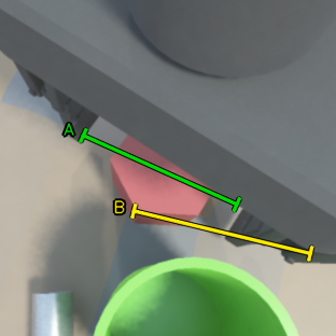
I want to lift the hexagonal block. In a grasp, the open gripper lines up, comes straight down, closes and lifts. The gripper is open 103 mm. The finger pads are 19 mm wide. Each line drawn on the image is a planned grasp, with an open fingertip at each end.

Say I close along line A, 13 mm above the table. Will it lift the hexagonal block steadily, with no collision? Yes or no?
Yes
